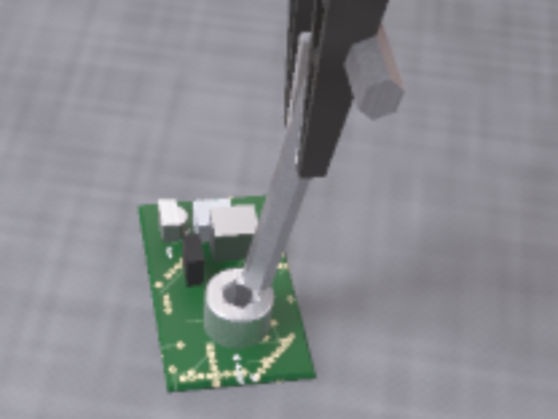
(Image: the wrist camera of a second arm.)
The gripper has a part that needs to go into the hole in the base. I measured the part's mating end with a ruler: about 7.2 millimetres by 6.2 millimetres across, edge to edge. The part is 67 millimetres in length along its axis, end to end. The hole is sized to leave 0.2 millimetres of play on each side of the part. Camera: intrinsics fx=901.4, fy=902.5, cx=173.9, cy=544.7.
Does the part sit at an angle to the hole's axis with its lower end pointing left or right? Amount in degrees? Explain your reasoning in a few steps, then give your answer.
Lower end at (255, 281)
30 mm back along its center line: (293, 173)
If it were straight, that would be at (271, 170)
The difference has a component of 21.6 px right
At about 5.18 px/mm, that's 21.6 / 5.18 = 4.2 mm
Its rear end leans asin(4.2 / 30) = 8° that way, so its lower end points left
Answer: 8° left
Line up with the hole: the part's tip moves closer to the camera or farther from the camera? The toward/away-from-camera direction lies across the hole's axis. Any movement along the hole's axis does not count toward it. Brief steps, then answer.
Lower end at (255, 281), hole at (240, 293)
Gap along the axis ≈ 1.7 mm
Pushed straight in, it lands at (254, 286)
Its miss has a component of 8.5 px farther from the camera
Scale that way ≈ 3.39 px/mm
Offset = 8.5 / 3.39 = 2.5 mm
Answer: Closer
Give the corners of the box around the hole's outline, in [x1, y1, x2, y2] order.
[224, 281, 255, 306]
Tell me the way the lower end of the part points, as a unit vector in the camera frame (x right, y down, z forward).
[-0.16, 0.44, 0.88]
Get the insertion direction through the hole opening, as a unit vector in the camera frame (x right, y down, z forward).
[-0.02, 0.45, 0.89]
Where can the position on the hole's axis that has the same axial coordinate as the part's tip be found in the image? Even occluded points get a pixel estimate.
(240, 288)
